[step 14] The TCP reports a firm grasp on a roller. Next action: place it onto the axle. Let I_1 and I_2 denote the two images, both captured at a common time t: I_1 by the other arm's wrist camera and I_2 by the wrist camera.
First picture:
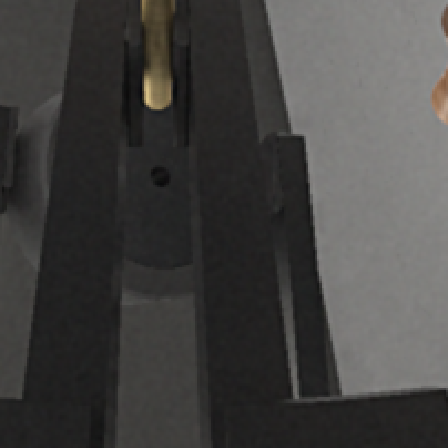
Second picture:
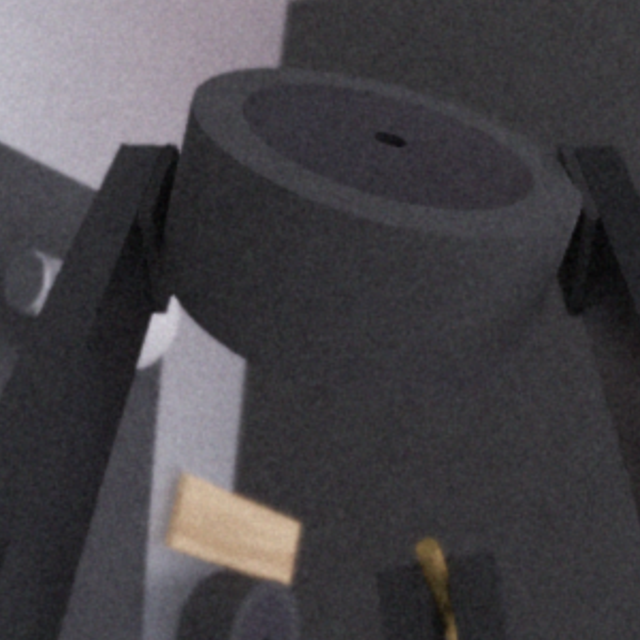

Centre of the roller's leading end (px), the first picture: x=160, y=176
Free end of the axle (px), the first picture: x=157, y=97
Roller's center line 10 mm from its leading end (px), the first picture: x=137, y=184
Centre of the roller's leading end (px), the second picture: x=346, y=288
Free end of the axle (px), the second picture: x=427, y=547
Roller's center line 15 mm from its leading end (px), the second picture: x=376, y=188
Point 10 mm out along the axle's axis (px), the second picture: x=414, y=510
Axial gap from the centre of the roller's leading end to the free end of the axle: 51.3 mm
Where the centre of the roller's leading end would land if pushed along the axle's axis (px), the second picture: x=423, y=529
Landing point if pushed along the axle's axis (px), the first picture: x=161, y=71
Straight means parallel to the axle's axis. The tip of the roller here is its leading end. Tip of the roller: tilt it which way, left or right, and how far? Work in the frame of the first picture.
28° to the left
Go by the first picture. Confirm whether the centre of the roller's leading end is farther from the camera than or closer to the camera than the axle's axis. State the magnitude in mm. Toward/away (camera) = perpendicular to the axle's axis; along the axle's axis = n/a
4.0 mm farther
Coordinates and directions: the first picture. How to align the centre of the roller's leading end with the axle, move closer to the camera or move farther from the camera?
Closer
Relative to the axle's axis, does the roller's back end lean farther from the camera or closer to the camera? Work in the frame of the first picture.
Farther
